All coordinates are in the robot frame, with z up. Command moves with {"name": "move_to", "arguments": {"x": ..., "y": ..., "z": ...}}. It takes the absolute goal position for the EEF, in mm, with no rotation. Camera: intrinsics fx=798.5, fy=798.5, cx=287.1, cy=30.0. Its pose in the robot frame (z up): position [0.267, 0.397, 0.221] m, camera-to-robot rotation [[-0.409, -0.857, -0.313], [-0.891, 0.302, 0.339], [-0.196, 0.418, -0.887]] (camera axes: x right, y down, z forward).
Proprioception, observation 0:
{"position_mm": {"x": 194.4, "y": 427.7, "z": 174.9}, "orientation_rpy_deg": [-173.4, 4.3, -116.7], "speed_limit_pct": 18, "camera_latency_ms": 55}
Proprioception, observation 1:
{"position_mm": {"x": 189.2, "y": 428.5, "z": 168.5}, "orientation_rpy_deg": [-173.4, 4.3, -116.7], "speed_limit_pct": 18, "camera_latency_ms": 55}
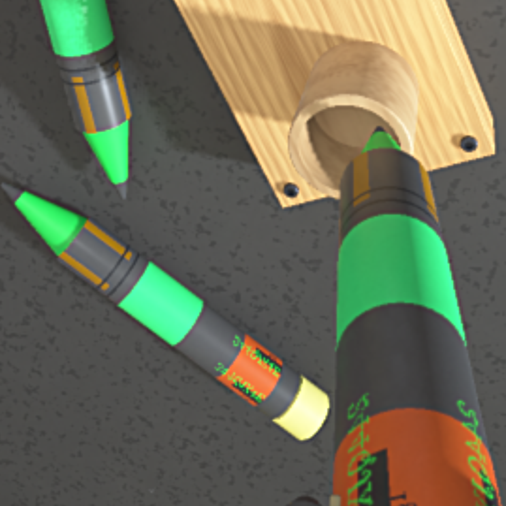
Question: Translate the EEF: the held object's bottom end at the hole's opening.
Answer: {"name": "move_to", "arguments": {"x": 185.3, "y": 438.1, "z": 167.2}}
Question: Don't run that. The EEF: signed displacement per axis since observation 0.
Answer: {"x": -5.2, "y": 0.8, "z": -6.4}
